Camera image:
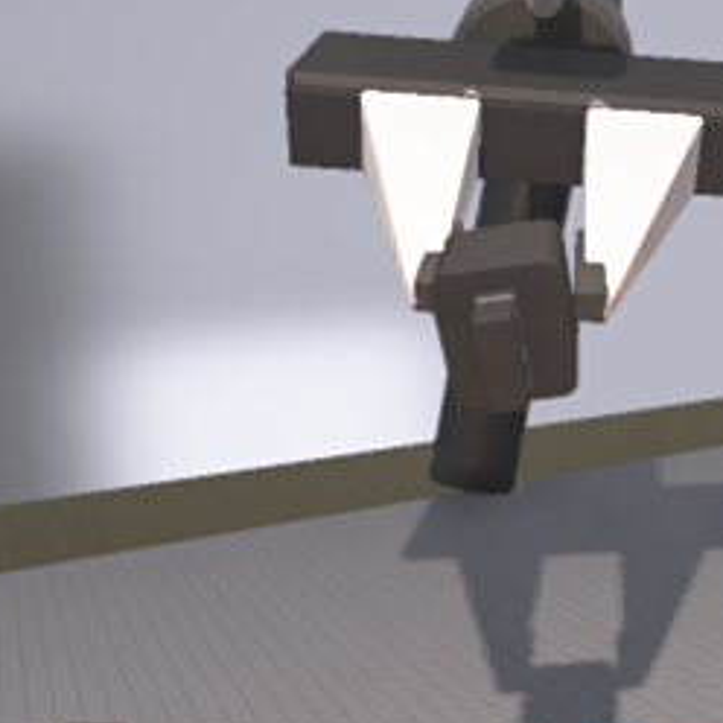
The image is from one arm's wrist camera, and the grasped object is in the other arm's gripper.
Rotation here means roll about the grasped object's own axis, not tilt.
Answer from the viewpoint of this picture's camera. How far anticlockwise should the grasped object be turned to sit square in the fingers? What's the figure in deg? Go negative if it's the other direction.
-12
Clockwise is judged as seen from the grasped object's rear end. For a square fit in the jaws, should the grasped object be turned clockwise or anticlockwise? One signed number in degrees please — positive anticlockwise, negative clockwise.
+12
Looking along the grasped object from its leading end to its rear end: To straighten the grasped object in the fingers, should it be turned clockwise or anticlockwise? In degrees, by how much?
clockwise, 12 deg
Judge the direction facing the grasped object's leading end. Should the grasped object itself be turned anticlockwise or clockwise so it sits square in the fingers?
clockwise
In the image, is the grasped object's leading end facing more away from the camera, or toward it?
toward
